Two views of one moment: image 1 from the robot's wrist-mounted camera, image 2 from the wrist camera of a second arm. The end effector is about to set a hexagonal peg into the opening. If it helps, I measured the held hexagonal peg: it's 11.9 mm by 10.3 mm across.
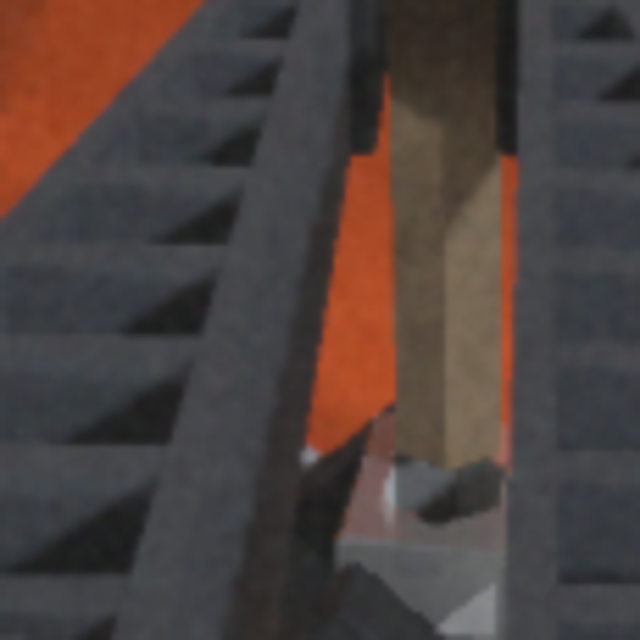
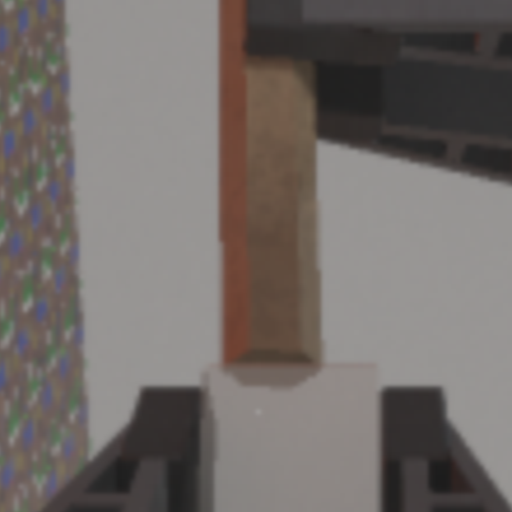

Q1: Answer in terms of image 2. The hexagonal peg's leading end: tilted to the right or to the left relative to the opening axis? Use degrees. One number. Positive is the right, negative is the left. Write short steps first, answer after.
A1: Leading end at (272, 369)
30 mm back along its center line: (267, 148)
If it were straight, that would be at (278, 149)
The difference has a component of 10.5 px to the left
At about 8.09 px/mm, that's 10.5 / 8.09 = 1.3 mm
Its tail end leans asin(1.3 / 30) = 2° that way, so its leading end points to the right
So: 2
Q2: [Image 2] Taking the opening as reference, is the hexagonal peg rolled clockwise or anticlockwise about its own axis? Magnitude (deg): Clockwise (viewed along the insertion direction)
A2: 7° anticlockwise
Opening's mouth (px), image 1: (444, 479)
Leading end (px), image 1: (449, 434)
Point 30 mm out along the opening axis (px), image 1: (441, 215)
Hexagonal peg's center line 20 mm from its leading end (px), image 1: (447, 256)
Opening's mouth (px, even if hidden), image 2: (295, 395)
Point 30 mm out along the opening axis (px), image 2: (300, 172)
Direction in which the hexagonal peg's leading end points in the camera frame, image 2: [0.04, 0.90, -0.44]
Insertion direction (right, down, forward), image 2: [0.00, 0.89, -0.45]
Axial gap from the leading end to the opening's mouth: 3.3 mm
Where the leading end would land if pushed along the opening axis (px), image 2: (271, 395)
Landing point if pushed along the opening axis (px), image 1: (449, 462)
